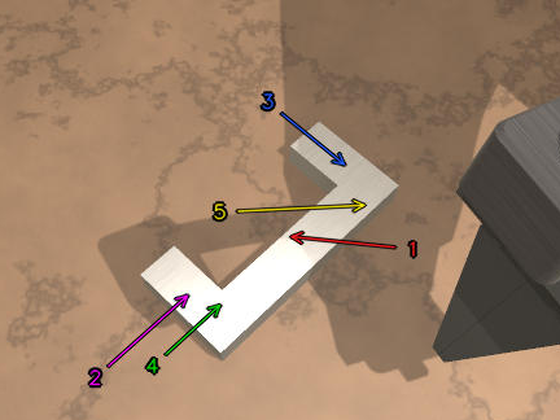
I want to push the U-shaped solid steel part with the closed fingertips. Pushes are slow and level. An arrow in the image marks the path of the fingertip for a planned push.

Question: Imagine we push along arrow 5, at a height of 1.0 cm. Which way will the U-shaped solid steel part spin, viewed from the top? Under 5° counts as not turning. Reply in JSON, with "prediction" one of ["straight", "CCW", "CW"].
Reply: {"prediction": "CW"}
